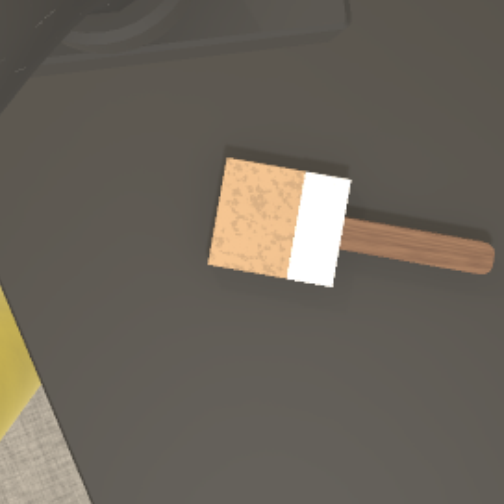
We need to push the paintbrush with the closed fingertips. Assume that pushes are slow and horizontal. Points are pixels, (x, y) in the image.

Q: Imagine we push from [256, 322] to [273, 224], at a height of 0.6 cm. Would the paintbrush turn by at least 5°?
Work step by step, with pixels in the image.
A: In the image, it goes mostly up.
The center of mass is at [323, 229].
The push's line passes left of the center of mass.
Pushing up, left of the center of mass, turns it clockwise.
Answer: Yes.
